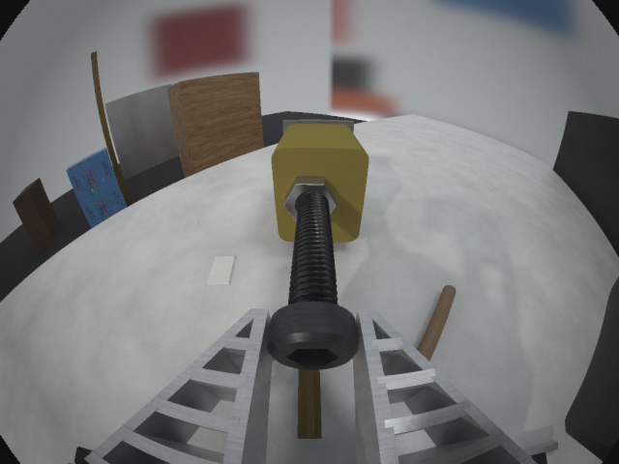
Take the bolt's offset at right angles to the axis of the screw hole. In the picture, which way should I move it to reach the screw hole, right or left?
left
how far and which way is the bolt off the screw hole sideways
1.8 mm right
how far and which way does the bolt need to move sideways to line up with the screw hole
1.8 mm left
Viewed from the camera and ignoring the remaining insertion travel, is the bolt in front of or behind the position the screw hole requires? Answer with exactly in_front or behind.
in_front
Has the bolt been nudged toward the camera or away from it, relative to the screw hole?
Toward it
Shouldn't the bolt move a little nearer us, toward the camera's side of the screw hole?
No
